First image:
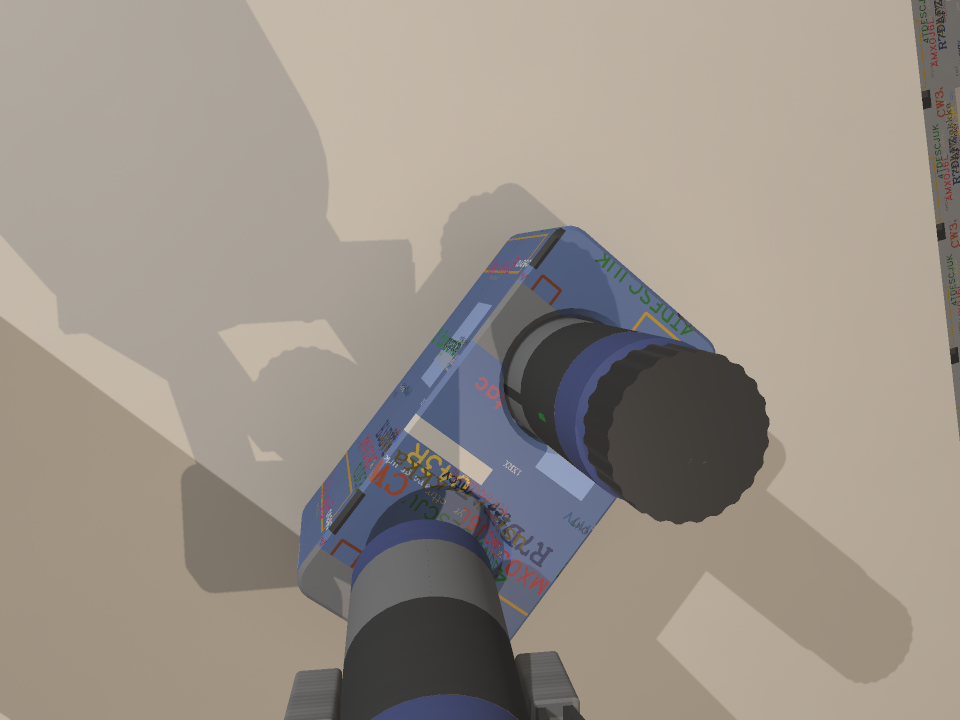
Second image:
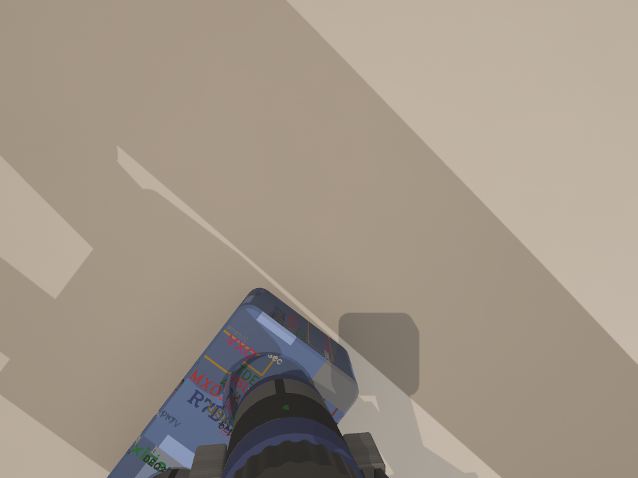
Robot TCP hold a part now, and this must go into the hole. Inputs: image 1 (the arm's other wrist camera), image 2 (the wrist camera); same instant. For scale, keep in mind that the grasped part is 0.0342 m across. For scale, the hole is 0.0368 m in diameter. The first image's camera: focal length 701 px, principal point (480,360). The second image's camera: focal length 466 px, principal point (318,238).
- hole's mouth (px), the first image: (439,558)
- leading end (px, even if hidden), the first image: (422,578)
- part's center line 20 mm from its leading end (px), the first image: (426,630)
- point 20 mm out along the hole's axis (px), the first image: (452,591)
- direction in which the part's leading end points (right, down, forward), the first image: [-0.12, -0.27, 0.95]
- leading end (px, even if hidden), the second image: (281,419)
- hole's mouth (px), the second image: (267,401)
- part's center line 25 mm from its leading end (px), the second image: (284,442)
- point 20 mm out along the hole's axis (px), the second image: (262,422)
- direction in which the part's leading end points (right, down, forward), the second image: [-0.12, 0.10, 0.99]
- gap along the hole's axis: 14 mm
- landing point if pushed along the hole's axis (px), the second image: (283,404)
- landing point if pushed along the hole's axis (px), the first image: (414,554)

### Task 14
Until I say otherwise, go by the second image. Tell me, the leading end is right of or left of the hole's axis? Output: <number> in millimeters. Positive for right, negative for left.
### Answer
7

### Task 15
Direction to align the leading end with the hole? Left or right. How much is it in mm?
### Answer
left, 7 mm

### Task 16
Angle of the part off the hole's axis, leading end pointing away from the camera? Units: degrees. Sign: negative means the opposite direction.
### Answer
9

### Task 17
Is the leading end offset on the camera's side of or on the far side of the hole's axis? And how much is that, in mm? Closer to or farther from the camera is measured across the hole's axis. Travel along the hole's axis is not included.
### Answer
0 mm

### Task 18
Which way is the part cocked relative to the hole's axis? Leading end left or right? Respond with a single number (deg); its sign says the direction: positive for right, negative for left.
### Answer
-4
